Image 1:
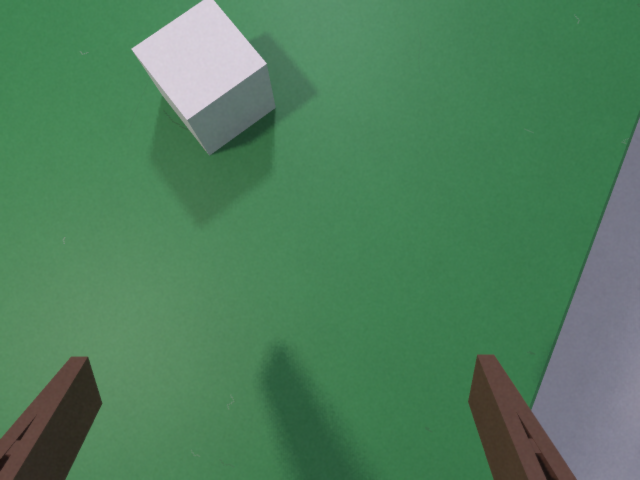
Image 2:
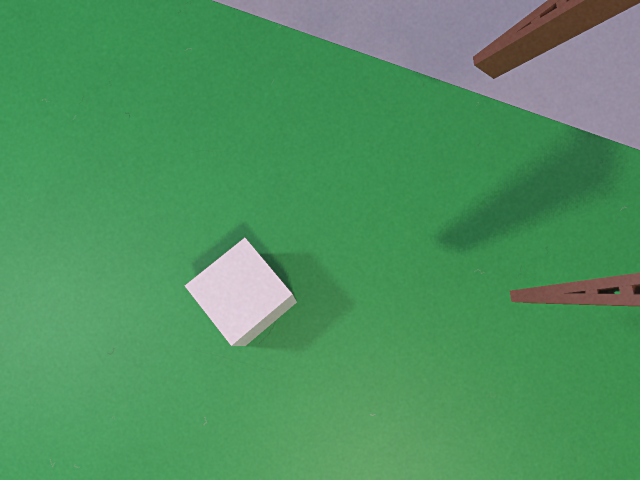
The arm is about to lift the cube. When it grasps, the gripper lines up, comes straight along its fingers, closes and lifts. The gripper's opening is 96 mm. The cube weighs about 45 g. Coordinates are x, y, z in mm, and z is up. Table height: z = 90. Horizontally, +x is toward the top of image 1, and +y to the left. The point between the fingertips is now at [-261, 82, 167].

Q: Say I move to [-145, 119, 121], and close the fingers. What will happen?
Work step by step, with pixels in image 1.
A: Open fingertips: [80, 63] and [325, 61]
Their height above the table: 31 mm
Way in: clear.
The fingers overlap it by 15 mm from their tips.
Width at the pads: 51 mm
Once gripped, the pads press on it head-on.
Weight: about 45 g
Center of mass: [209, 80]
The pads can hold that.
Answer: It's held firmly, and lifts cleanly.

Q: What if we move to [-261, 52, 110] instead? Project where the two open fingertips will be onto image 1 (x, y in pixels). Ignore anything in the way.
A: [247, 366] and [508, 365]
